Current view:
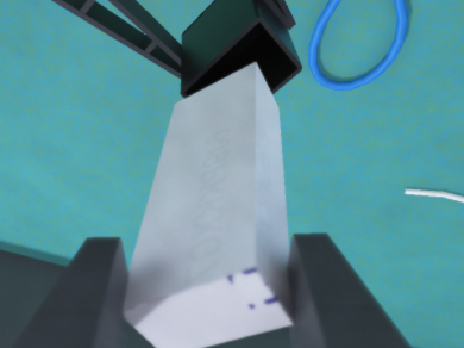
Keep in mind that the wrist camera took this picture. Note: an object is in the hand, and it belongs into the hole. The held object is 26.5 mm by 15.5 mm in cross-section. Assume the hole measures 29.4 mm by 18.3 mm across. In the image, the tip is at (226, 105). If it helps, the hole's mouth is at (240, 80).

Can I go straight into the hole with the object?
No. Swing the object's back end 6° right and 3° to the far side, pivoting on its tip. Twist it 14° counterclockwise, as seen from its back end. Move the object 5.1 mm right and 3.4 mm to the near side. Then push it straight in.
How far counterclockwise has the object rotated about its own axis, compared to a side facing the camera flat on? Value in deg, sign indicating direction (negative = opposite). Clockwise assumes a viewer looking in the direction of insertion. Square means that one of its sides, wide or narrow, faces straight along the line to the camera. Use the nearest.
+34
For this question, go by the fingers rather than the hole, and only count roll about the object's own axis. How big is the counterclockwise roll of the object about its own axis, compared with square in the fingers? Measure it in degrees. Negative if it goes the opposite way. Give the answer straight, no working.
+29
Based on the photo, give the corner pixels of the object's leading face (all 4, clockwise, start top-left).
(174, 103), (255, 61), (278, 107), (201, 144)
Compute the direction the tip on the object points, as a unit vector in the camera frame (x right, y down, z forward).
[0.08, -0.69, 0.72]
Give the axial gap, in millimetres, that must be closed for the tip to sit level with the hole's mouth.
6.8 mm
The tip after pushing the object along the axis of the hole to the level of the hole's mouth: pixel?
(225, 94)
